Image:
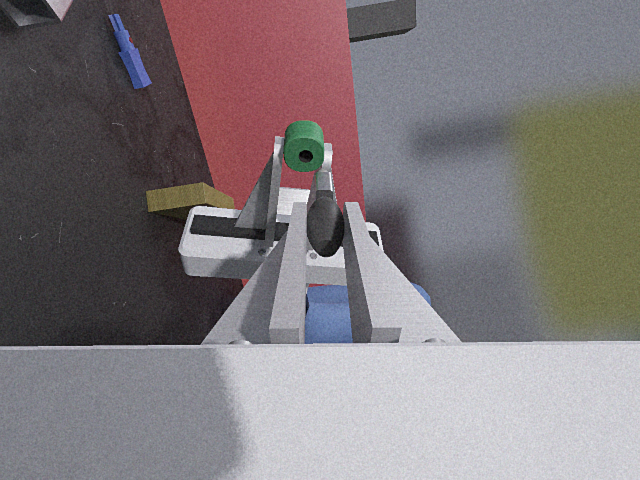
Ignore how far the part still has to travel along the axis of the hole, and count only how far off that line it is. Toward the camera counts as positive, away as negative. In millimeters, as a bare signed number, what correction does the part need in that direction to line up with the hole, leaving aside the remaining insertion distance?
7.6

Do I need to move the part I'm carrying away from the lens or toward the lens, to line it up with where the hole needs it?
I need to move it toward the lens.

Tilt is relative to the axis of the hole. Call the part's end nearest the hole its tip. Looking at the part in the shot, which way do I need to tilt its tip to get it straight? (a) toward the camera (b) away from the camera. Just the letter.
a

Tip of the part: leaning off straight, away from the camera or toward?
Away

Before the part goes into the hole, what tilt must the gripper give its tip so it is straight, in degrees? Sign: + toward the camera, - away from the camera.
+12°

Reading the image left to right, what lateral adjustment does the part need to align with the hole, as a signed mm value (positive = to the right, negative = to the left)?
-7.9 mm

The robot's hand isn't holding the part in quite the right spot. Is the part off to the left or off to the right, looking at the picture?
It's off to the right.
